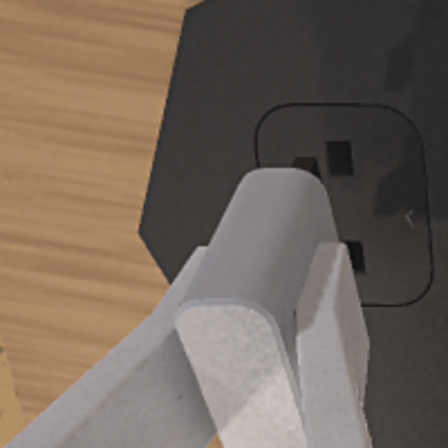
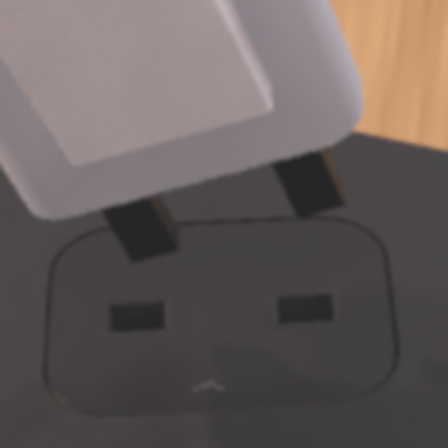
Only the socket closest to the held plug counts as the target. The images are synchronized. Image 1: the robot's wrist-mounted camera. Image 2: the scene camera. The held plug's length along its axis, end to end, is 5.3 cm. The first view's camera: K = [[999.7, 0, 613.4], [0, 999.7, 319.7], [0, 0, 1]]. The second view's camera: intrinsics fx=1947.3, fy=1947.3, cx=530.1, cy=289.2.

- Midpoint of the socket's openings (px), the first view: (345, 209)
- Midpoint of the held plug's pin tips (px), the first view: (321, 216)
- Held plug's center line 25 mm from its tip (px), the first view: (292, 294)
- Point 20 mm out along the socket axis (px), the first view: (314, 238)
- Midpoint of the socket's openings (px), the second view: (221, 310)
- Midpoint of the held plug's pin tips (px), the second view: (239, 226)
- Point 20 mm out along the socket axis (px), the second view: (213, 195)
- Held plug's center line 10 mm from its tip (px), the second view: (211, 173)
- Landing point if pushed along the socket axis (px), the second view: (244, 309)
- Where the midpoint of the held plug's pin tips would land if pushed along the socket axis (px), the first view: (344, 196)
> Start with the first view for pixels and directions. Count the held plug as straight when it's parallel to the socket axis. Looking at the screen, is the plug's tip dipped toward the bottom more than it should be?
No
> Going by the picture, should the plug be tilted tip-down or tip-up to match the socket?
tip-down
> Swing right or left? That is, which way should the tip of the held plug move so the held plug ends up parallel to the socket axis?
Right
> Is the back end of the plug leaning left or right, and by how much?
Right, 4°
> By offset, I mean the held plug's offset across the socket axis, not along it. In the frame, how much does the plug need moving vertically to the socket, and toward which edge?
2.9 mm, toward the bottom edge
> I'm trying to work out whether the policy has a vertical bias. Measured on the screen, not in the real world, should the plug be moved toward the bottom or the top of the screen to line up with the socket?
Bottom
